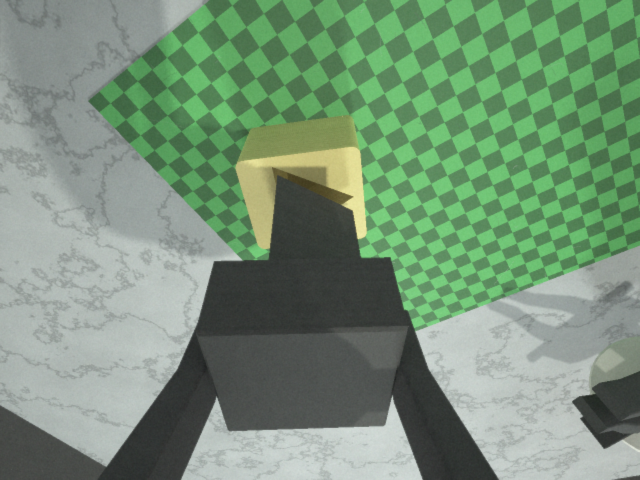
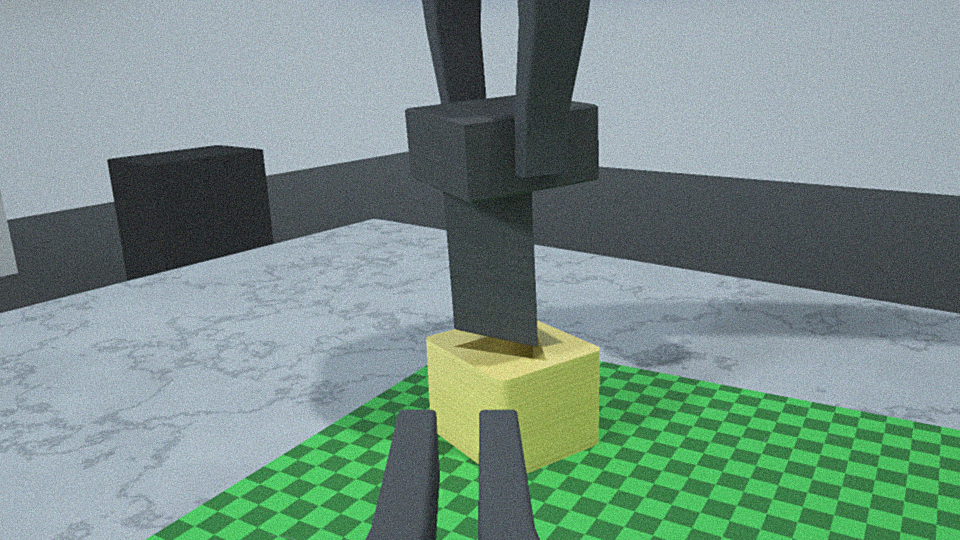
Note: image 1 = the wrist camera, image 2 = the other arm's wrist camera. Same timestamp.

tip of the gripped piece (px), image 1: (304, 210)
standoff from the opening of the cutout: 7.1 mm
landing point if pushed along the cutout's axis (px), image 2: (510, 343)
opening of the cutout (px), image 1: (304, 202)
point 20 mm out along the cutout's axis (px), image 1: (303, 223)
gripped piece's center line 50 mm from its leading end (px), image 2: (503, 220)
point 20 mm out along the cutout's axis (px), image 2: (509, 300)
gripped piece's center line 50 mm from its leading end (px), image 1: (304, 280)
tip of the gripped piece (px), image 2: (509, 328)
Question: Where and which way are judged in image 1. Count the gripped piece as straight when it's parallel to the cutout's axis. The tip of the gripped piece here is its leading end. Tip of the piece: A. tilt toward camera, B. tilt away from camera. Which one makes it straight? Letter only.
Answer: B
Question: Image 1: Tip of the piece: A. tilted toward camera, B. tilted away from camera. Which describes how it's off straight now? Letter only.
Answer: A
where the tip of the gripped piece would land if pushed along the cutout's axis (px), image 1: (305, 203)
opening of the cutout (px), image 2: (510, 343)
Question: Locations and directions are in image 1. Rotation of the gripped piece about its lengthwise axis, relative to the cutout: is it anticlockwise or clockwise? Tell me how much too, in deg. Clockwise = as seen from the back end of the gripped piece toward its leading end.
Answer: clockwise, 8 degrees
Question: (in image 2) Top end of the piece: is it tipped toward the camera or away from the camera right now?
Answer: toward
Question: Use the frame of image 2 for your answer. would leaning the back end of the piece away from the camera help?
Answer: yes
